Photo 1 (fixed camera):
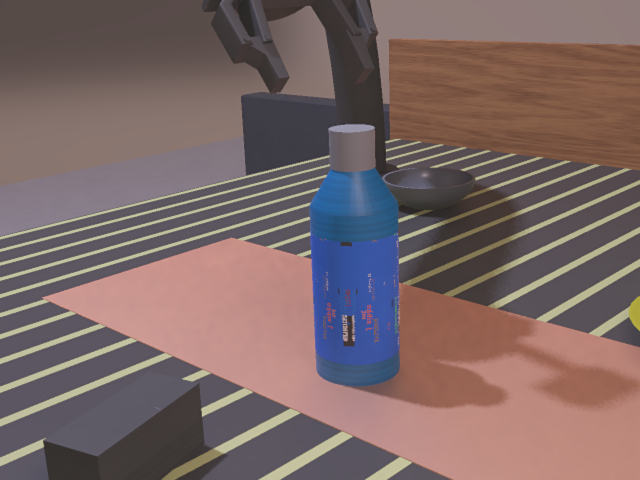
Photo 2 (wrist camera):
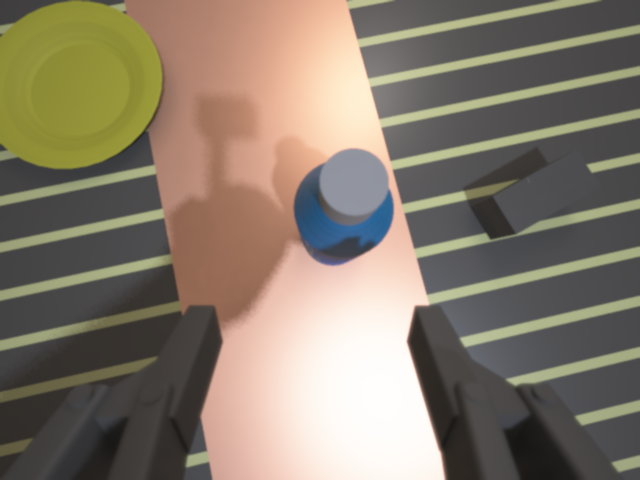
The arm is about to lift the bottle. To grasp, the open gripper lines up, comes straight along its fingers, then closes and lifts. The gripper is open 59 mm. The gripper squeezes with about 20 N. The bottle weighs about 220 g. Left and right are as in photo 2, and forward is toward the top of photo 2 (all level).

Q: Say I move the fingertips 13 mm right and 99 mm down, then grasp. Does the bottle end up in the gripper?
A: No

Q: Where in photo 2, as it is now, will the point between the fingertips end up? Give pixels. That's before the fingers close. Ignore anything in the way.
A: [336, 301]

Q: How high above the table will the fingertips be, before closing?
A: 84 mm
